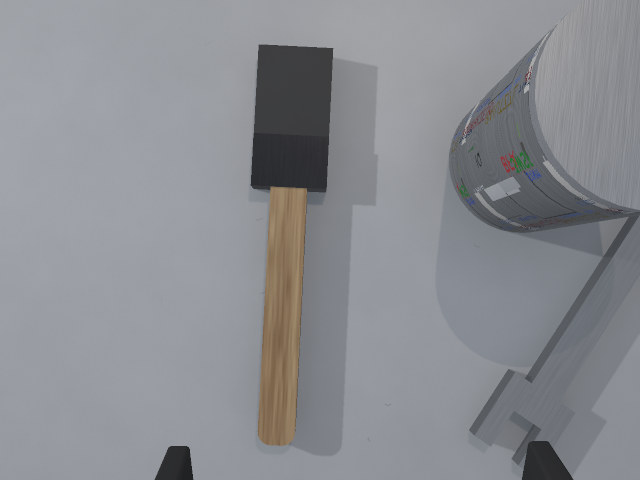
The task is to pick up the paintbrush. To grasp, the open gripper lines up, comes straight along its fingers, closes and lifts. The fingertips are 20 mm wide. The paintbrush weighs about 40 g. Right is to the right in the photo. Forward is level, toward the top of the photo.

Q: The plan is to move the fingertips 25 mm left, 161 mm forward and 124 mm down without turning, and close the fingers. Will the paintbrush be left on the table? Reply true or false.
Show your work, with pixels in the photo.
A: Open fingertips: (201, 32) and (364, 31)
Their height above the table: 25 mm
Way in: clear.
Between the pads: nothing. They close 10 mm short of it.
Answer: true

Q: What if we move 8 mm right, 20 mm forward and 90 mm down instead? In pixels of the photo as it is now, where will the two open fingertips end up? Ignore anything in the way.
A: (262, 342) and (454, 340)

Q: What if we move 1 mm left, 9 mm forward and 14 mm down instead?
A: (200, 422) and (495, 418)
